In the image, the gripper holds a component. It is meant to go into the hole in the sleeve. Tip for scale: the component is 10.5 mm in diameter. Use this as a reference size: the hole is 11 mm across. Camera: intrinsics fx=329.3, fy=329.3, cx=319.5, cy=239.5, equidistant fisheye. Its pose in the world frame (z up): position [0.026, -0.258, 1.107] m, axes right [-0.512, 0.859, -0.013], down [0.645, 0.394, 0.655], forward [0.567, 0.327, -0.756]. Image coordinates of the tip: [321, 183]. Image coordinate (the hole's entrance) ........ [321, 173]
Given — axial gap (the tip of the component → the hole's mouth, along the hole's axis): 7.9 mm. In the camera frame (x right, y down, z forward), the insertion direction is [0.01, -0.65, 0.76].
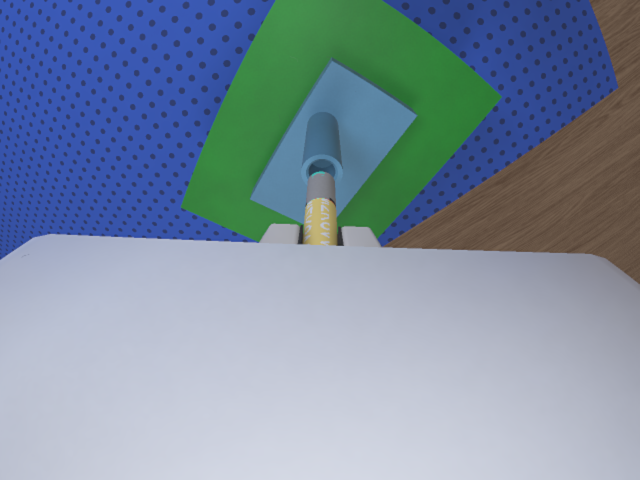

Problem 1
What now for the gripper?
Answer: It's lined up and straight, so push it straight in.

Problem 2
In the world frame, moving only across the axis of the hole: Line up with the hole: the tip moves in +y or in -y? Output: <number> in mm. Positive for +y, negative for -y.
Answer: 0.2

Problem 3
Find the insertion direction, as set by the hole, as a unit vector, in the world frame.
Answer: [0.00, 0.00, -1.00]

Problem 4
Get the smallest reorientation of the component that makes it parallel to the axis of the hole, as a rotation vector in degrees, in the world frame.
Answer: [0, 0, 0]
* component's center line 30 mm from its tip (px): [320, 233]
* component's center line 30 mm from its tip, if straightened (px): [320, 233]
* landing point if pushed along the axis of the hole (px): [321, 172]
